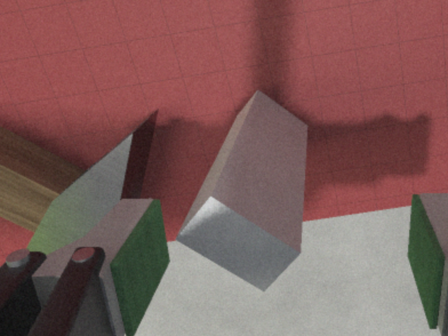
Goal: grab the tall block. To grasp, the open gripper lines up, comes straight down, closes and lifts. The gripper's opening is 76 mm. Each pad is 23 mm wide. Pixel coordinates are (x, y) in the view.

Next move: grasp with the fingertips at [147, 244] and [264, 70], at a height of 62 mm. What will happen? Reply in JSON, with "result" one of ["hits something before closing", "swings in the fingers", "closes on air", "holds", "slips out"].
{"result": "holds"}
